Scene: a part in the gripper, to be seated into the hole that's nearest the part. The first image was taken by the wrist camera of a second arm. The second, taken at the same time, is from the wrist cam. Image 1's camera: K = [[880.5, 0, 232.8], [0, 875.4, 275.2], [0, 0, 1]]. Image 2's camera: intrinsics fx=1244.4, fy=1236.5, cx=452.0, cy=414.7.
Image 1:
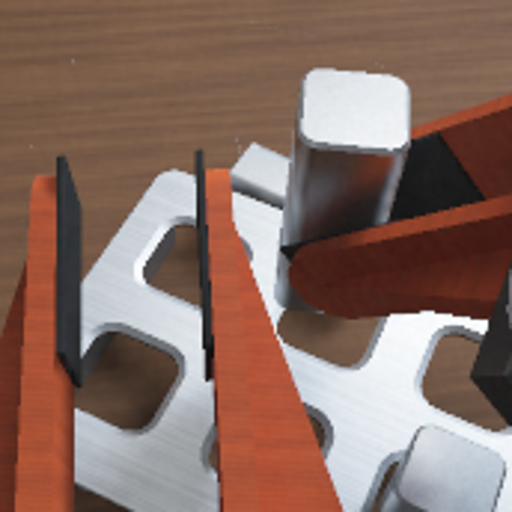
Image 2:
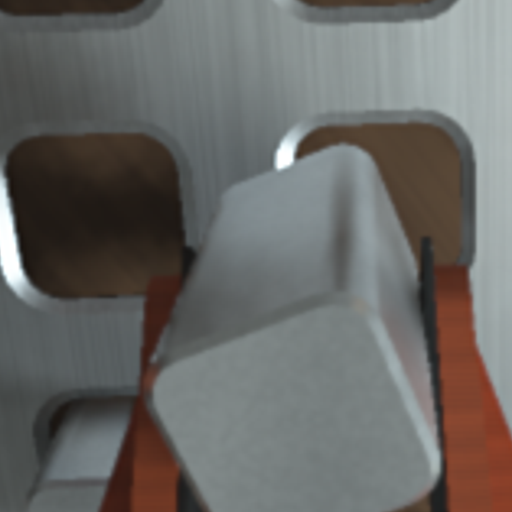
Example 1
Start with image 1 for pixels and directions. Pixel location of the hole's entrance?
x=329, y=318
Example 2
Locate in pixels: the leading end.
x=318, y=278
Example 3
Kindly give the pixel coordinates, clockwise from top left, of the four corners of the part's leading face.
x=281, y=242, x=359, y=250, x=358, y=316, x=276, y=307
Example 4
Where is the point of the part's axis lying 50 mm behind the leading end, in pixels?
x=351, y=125
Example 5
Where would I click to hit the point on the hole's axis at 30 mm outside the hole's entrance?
x=347, y=249
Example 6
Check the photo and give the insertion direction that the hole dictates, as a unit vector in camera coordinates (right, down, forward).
[-0.05, 0.57, 0.82]
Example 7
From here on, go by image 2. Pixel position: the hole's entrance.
x=378, y=208
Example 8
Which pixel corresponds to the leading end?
x=317, y=240
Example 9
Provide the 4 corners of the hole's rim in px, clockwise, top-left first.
x=287, y=128, x=460, y=122, x=463, y=284, x=300, y=291
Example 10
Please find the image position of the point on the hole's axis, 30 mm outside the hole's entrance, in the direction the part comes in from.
x=385, y=276
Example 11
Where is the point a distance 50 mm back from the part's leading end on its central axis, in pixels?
x=297, y=410
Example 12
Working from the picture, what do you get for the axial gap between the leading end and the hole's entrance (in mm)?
25.9 mm
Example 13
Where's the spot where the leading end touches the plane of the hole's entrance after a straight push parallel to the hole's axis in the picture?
x=321, y=186
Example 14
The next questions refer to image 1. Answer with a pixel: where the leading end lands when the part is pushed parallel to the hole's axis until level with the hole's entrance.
x=305, y=336
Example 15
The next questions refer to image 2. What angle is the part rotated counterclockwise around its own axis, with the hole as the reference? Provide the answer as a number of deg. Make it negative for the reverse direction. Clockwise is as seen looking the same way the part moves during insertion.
20
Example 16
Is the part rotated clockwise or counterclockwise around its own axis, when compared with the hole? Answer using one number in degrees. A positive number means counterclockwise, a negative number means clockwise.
20
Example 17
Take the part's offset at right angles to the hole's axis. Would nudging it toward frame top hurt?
Yes
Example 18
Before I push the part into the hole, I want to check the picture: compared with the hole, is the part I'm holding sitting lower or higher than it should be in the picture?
higher
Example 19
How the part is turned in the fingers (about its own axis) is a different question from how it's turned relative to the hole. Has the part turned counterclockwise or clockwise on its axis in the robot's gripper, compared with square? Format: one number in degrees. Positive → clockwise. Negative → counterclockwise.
-20
